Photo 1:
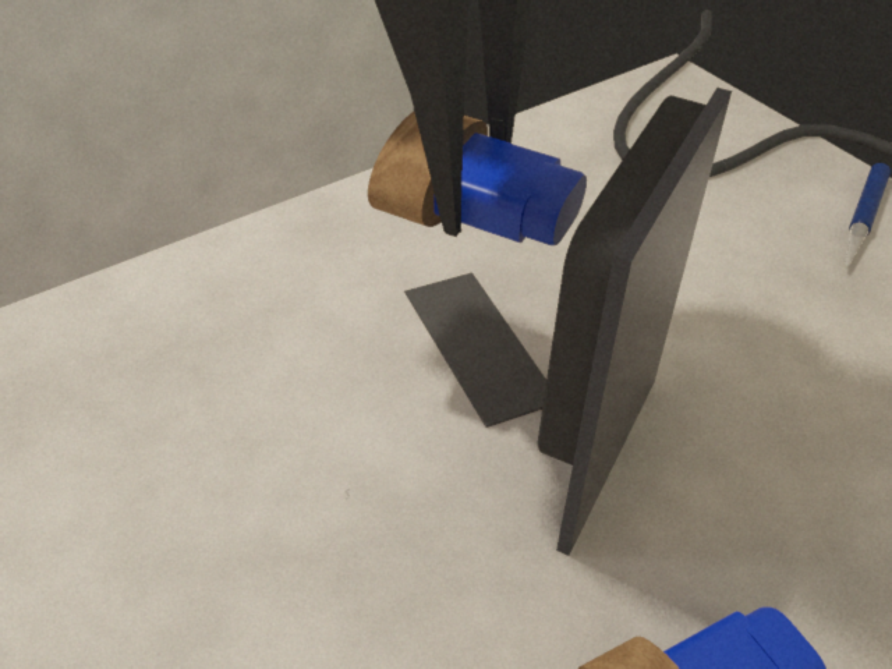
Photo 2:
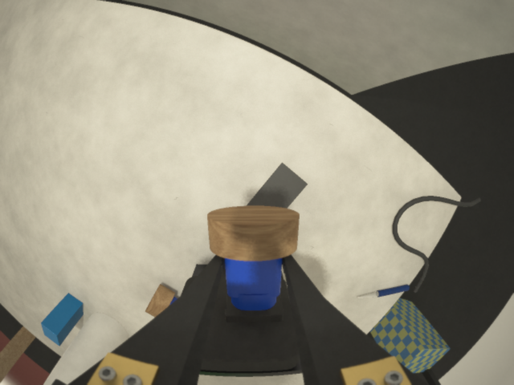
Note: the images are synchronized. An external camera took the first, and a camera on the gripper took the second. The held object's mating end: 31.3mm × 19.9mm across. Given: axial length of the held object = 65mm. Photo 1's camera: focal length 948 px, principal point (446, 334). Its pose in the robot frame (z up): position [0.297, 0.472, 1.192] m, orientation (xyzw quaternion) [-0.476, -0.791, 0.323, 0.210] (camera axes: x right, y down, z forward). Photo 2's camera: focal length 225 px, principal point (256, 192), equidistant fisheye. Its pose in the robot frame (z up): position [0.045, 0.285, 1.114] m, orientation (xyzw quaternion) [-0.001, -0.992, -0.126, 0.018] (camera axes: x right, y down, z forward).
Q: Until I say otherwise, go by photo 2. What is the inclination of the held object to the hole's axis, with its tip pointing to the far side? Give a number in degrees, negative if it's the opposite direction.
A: 0
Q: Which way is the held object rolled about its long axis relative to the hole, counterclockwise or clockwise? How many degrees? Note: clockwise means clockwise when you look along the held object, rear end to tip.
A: clockwise, 1°
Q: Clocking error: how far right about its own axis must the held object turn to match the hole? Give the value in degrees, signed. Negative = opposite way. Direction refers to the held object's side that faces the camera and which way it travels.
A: 1
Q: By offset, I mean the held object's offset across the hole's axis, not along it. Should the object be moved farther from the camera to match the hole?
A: Yes
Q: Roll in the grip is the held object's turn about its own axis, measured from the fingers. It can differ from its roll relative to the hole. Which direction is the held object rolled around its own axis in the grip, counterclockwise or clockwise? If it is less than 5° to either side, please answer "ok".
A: ok
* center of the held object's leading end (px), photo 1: (570, 210)
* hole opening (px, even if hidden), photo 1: (598, 247)
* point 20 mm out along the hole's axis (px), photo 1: (545, 230)
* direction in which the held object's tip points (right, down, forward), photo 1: [0.89, 0.34, -0.31]
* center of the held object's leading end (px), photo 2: (253, 301)
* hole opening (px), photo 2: (253, 301)
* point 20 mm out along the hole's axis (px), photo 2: (253, 282)
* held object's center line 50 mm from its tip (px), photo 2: (253, 238)
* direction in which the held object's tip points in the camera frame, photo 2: [0.00, 0.97, 0.25]
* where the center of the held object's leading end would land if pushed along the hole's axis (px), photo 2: (253, 312)
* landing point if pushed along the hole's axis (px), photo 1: (603, 220)
